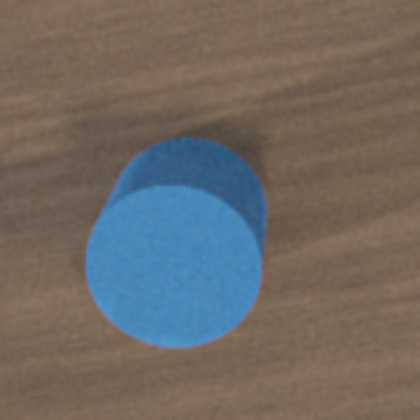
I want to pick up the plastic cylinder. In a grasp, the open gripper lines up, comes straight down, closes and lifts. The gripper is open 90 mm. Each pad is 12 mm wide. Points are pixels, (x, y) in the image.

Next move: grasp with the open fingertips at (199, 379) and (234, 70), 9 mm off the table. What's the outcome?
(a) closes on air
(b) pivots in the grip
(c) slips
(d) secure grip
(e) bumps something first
d
